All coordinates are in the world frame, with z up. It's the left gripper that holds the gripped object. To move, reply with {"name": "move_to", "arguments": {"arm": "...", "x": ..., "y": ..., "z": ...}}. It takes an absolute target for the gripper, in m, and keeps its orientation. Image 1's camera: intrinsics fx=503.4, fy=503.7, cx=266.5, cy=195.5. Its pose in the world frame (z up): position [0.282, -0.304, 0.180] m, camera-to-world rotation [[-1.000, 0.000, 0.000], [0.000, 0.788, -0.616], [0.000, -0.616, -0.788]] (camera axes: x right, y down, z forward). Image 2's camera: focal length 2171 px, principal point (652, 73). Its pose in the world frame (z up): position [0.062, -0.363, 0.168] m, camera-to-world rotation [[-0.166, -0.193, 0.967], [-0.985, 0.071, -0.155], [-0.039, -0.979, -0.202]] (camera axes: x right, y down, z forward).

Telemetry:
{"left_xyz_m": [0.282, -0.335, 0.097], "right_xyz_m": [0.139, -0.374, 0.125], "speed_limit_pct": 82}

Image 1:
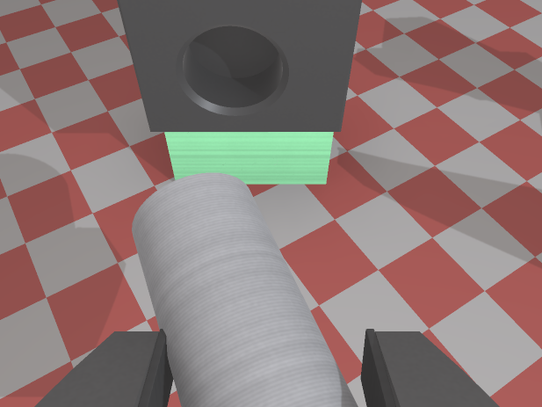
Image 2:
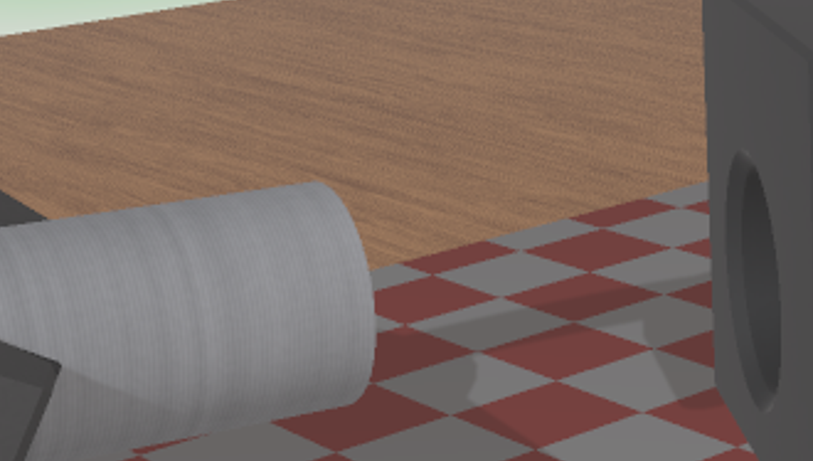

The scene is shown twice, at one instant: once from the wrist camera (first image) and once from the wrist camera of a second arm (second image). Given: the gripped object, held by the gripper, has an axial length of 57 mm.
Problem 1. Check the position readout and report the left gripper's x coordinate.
0.282 m
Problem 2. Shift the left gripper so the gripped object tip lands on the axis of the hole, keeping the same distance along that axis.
{"name": "move_to", "arguments": {"arm": "left", "x": 0.276, "y": -0.335, "z": 0.096}}
